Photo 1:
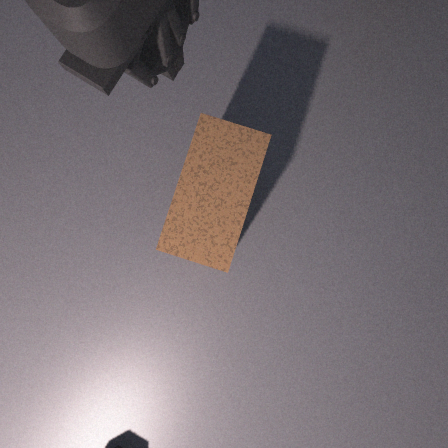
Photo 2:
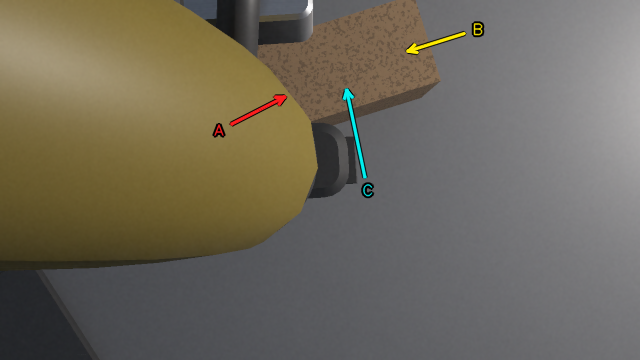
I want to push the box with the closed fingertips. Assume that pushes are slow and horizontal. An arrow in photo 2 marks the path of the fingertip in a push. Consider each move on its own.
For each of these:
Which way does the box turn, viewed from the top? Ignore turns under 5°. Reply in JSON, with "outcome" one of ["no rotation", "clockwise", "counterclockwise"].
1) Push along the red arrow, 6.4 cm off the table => {"outcome": "no rotation"}
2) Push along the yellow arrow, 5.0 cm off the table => {"outcome": "no rotation"}
